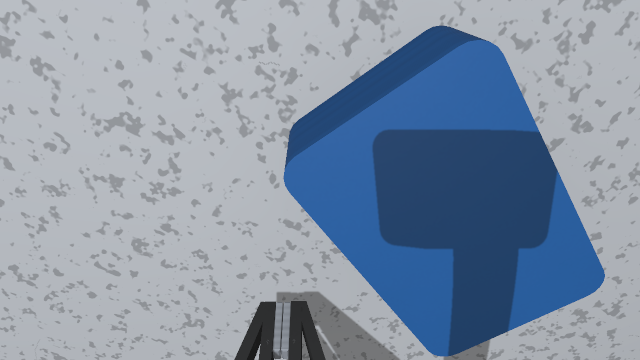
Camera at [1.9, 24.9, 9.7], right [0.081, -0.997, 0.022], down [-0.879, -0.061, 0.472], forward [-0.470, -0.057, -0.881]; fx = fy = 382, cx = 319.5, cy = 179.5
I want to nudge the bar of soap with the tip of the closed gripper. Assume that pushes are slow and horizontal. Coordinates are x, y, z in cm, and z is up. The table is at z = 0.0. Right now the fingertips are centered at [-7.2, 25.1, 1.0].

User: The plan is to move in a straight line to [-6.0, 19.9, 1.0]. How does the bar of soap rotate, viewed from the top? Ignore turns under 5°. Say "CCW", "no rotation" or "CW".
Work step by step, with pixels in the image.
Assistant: The push goes from [284, 306] to [457, 284].
In the image, it goes mostly right.
The center of mass is at [443, 208].
The push's line passes below the center of mass.
Pushing right, below the center of mass, turns it counterclockwise.
Answer: CCW
